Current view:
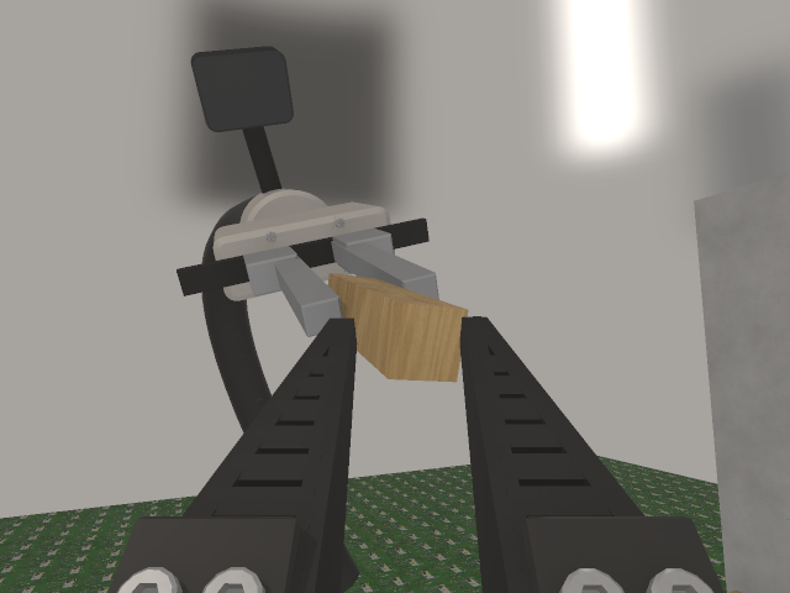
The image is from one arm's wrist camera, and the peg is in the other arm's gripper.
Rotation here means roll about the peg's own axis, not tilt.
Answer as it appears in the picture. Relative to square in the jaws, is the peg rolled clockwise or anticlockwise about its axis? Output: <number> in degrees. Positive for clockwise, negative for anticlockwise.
+20
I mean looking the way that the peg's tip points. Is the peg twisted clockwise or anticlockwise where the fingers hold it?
Anticlockwise
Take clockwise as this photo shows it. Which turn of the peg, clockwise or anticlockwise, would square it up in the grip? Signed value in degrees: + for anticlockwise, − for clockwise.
+20
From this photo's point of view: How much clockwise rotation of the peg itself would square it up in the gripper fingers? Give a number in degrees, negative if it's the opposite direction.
-20
